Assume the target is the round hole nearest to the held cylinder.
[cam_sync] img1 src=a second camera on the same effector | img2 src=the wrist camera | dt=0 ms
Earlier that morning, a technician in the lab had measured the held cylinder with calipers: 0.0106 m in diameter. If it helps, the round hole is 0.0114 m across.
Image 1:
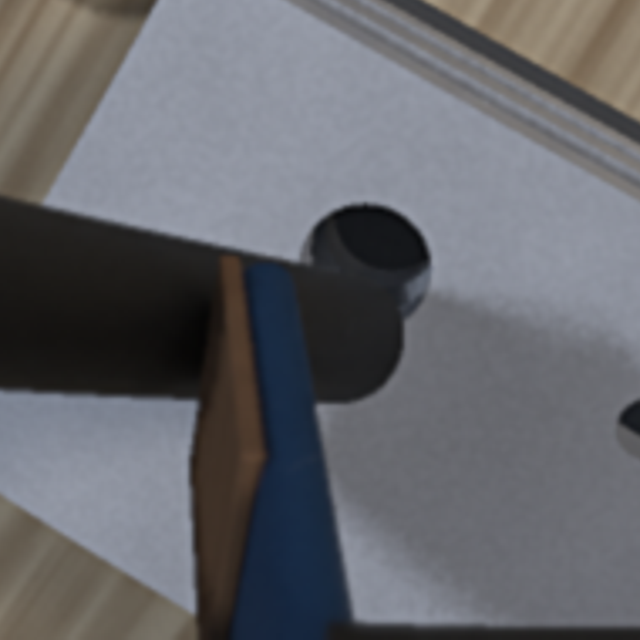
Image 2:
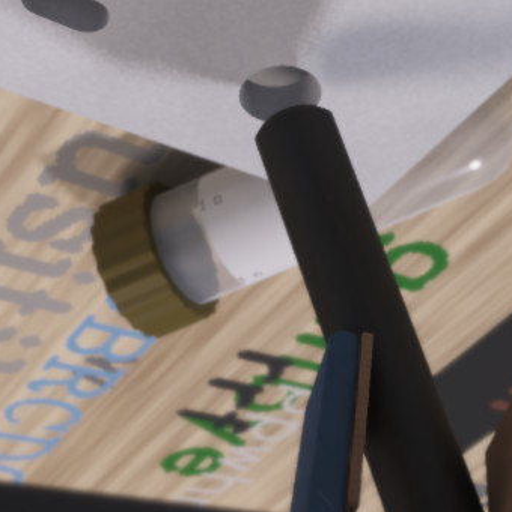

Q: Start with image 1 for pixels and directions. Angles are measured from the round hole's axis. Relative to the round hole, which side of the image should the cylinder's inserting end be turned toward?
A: Left

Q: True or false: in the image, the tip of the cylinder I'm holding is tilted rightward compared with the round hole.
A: True

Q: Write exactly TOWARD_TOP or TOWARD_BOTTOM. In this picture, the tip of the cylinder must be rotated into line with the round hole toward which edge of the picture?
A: TOWARD_TOP

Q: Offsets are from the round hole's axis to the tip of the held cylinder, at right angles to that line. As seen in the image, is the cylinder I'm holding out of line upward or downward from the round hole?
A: downward

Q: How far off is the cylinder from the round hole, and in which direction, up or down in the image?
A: 4.0 mm down
